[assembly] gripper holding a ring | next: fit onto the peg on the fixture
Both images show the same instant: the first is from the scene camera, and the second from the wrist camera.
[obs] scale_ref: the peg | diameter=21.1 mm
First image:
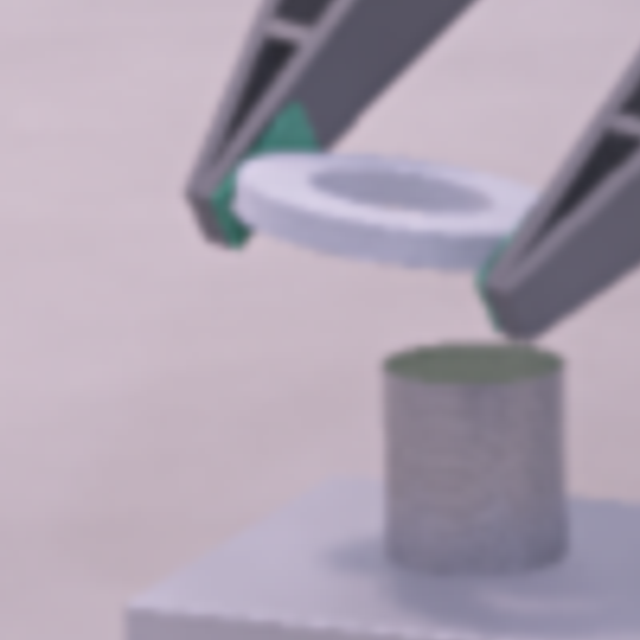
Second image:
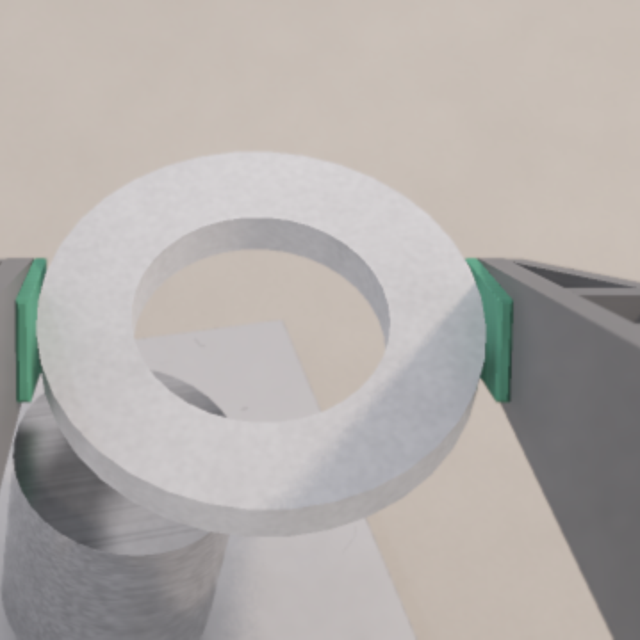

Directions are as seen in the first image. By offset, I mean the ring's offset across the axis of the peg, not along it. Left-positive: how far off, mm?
8.6 mm

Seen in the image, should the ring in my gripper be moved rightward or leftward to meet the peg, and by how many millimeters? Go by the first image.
Rightward, 8.6 mm

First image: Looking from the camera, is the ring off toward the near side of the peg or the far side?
Far side

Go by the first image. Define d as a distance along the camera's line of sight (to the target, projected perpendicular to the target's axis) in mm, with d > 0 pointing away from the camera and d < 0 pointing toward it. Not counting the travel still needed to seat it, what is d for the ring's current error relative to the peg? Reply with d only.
4.6

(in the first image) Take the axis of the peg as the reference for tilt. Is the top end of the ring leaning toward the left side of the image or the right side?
Right side
